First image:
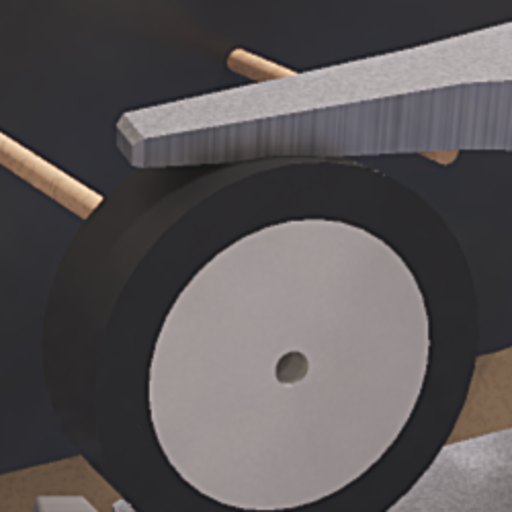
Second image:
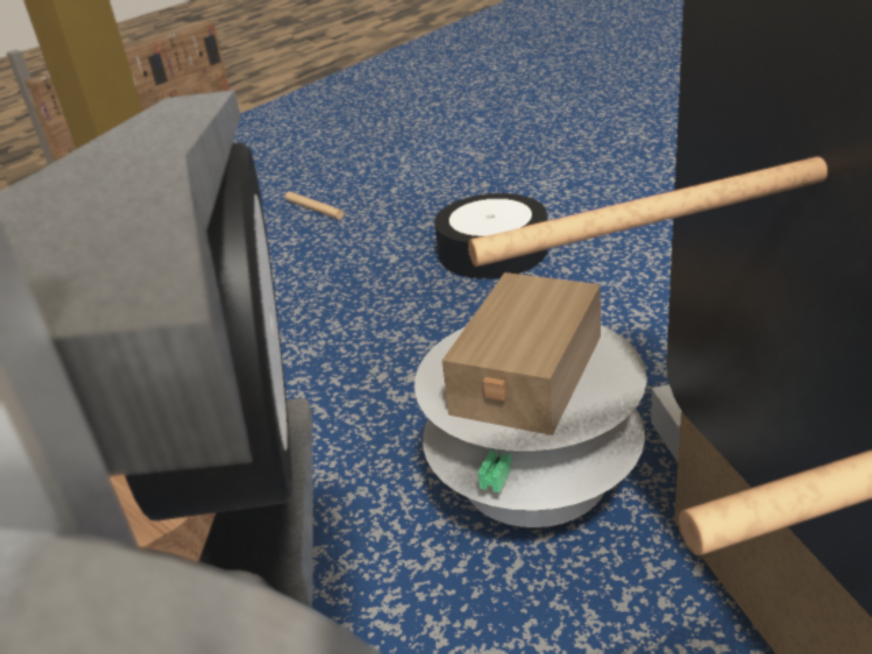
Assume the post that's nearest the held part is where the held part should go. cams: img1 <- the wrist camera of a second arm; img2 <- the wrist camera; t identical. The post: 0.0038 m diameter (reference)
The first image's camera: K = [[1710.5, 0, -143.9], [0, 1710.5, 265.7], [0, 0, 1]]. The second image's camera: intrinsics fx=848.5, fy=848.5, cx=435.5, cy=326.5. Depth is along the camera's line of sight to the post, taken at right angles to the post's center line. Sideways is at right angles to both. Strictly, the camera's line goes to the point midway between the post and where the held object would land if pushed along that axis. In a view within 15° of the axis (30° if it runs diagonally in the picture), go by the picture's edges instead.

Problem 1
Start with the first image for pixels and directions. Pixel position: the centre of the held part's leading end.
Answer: (223, 321)
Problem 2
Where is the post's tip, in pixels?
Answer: (109, 219)
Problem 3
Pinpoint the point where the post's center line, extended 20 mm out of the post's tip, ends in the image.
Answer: (188, 271)
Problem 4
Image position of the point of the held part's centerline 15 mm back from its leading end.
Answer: (283, 363)
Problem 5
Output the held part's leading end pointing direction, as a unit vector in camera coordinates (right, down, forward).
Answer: [-0.26, -0.28, 0.92]
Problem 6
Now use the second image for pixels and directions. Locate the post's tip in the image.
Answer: (473, 253)
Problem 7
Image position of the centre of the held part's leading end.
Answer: (271, 322)
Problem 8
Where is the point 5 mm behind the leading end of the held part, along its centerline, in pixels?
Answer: (233, 327)
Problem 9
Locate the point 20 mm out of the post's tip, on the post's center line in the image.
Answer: (330, 287)
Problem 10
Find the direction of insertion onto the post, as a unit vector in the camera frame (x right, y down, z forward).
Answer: [0.95, -0.24, 0.19]
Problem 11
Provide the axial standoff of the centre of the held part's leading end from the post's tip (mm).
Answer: 28.5 mm
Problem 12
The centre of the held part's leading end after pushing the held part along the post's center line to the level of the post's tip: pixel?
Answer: (474, 272)
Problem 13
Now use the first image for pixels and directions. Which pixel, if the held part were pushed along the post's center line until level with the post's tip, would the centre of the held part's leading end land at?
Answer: (106, 242)
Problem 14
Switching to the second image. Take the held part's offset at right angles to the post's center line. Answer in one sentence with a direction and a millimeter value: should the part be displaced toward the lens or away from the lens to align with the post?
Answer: It should be displaced 1.9 mm toward the lens.
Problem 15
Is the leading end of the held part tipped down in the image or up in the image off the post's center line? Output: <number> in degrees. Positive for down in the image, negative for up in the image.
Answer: 7
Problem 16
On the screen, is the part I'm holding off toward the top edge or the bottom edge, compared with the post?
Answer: bottom
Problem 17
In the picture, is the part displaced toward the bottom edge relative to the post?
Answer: Yes
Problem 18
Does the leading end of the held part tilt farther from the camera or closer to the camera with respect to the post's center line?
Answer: closer
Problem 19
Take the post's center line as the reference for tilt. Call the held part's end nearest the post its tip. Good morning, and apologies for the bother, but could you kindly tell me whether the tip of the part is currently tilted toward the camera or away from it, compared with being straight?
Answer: Toward
